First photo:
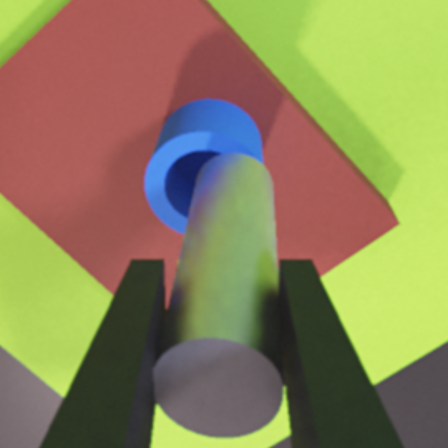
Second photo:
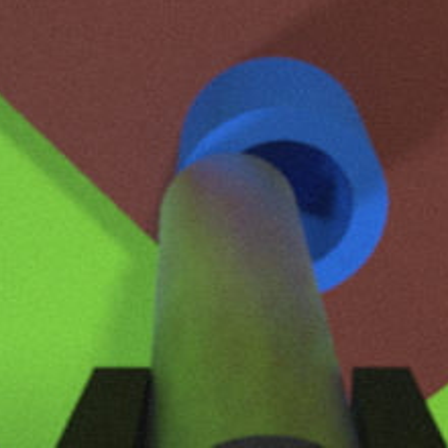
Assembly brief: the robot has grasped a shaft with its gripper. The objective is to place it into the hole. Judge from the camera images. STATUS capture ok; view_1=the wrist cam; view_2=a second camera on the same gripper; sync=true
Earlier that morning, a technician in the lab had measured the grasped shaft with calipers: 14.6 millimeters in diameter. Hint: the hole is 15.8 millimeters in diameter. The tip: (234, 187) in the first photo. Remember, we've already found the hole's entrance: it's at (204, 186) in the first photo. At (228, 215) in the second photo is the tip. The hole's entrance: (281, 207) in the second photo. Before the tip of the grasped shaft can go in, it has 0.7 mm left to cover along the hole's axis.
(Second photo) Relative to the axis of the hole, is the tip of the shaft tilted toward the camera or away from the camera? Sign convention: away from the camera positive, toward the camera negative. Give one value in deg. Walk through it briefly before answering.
If it were straight, the shaft would be seen about 30° from end-on
It's seen about 30° from end-on
Its back end leans 30 - 30 = 0°
So: 0

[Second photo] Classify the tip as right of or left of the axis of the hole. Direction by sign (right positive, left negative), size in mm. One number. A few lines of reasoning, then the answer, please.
Tip at (228, 215), hole at (281, 207)
Gap along the axis ≈ 0.7 mm
Pushed straight in, it lands at (228, 212)
Its miss has a component of 52.6 px left
Scale that way ≈ 9.26 px/mm
Offset = 52.6 / 9.26 = 5.7 mm
So: -5.7

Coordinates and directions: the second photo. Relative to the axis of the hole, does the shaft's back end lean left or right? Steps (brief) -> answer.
Tip at (228, 215)
30 mm back along its center line: (250, 433)
If it were straight, that would be at (232, 438)
The difference has a component of 18.1 px right
At about 14.18 px/mm, that's 18.1 / 14.18 = 1.3 mm
Its back end leans asin(1.3 / 30) = 2° that way, so its tip points left
So: Right
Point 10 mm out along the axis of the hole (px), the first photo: (200, 220)
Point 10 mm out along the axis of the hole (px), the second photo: (288, 260)
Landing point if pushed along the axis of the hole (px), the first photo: (234, 185)
